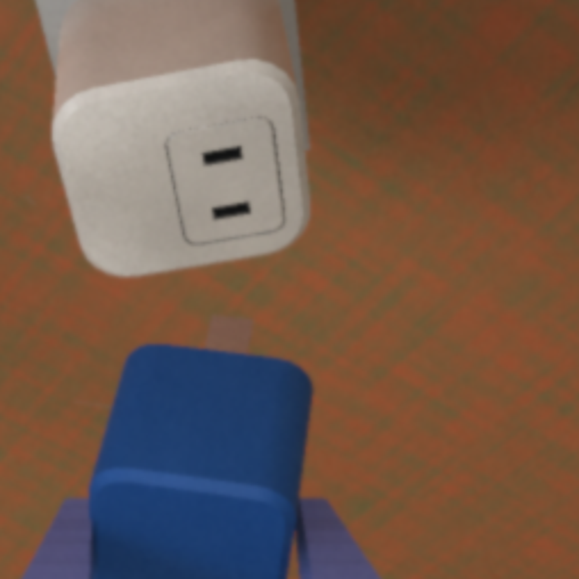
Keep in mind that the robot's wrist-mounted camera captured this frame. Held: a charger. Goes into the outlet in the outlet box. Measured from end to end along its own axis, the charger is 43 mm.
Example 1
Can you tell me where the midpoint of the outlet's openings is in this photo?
(227, 183)
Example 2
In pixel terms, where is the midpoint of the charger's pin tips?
(230, 351)
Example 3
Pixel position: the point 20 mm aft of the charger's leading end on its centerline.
(211, 441)
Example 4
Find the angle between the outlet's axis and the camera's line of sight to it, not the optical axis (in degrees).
32
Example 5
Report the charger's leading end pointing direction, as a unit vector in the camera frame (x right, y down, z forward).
[0.19, -0.74, 0.65]
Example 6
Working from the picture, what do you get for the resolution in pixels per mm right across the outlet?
5.0
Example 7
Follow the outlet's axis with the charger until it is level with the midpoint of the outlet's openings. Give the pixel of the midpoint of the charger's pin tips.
(210, 133)
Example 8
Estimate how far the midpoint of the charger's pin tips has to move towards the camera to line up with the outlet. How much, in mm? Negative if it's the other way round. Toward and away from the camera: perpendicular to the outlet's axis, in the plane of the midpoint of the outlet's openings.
-12
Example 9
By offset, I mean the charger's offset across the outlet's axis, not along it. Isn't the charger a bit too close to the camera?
Yes
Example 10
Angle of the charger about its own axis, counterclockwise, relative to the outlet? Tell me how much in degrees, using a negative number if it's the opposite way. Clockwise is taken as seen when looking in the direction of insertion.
-12
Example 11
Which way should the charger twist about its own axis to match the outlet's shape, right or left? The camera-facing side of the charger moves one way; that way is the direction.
left
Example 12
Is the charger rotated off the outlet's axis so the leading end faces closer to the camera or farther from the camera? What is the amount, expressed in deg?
1° closer
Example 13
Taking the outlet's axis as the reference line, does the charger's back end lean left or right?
left
